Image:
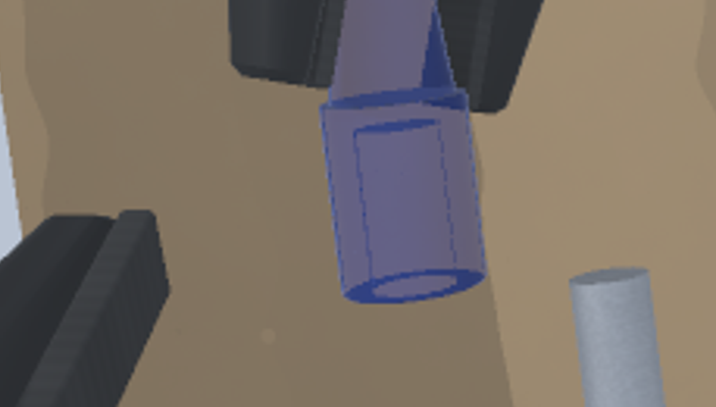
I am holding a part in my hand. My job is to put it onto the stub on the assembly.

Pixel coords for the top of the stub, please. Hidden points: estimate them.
(608, 275)
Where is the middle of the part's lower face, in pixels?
(415, 285)
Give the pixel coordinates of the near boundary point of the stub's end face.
(612, 282)
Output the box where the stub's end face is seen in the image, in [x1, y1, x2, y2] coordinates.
[569, 266, 648, 284]
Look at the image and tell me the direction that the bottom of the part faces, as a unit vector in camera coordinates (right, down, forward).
[0.10, 0.99, 0.11]
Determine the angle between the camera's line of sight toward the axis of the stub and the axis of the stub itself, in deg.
80°
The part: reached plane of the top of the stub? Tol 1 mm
yes
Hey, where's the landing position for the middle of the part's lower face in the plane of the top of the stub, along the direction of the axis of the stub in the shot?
(415, 291)
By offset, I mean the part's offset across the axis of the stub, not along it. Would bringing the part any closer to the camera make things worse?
No
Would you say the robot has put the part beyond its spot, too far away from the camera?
Yes
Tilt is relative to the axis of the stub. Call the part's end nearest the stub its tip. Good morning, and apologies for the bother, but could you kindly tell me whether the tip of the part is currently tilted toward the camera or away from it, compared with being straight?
Away
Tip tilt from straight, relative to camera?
3° away from the camera.
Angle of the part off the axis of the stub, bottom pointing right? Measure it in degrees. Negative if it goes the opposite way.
-1
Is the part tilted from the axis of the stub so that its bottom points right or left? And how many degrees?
left, 1°
